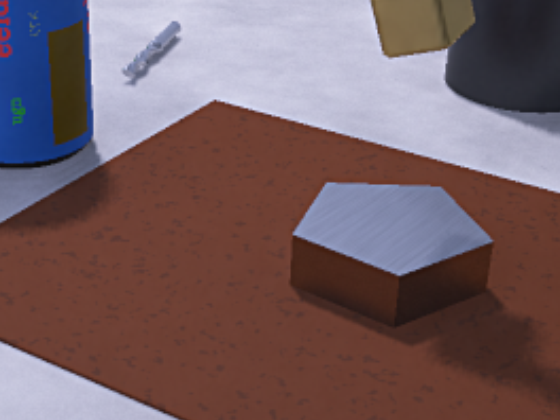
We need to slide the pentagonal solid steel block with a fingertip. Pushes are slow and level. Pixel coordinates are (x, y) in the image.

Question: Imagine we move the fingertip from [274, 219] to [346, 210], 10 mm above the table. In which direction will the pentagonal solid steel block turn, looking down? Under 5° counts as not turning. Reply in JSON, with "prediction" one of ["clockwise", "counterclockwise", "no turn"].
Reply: {"prediction": "clockwise"}
